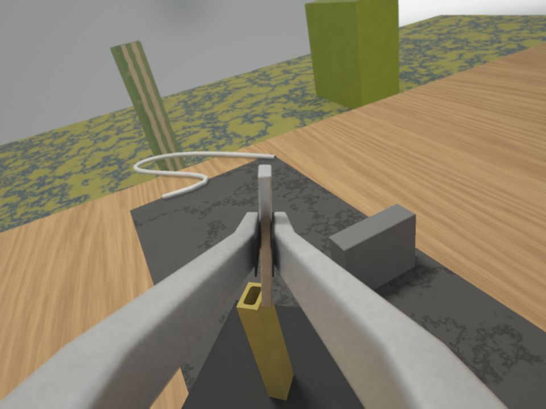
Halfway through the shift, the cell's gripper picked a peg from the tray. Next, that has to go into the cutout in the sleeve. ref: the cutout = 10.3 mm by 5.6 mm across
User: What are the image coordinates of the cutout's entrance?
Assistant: [252, 295]
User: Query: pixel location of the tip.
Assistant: [267, 298]
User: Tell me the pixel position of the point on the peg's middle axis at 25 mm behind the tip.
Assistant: [266, 250]
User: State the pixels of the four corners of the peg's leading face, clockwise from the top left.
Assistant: [262, 290], [272, 290], [272, 307], [261, 307]
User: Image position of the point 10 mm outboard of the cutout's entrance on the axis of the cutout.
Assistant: [247, 278]
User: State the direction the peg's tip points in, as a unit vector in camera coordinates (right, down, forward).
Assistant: [0.00, 0.86, 0.52]
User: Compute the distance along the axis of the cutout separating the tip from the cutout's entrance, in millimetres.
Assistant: 2.6
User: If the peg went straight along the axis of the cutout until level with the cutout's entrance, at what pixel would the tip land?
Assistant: [268, 302]
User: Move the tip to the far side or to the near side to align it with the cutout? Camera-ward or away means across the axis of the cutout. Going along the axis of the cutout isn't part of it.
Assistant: Far side
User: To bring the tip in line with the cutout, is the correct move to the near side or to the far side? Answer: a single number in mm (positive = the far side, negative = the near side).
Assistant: 6.9
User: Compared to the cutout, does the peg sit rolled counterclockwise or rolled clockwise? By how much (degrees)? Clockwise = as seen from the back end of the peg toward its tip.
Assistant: 18.6 deg counterclockwise
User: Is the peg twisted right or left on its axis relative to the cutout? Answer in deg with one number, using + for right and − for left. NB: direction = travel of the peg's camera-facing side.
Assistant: 18.6
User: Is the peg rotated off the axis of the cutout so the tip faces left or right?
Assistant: Left
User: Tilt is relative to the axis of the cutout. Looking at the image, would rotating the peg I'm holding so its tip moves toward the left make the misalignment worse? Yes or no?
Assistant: Yes
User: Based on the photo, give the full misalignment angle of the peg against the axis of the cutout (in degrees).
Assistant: 10.9
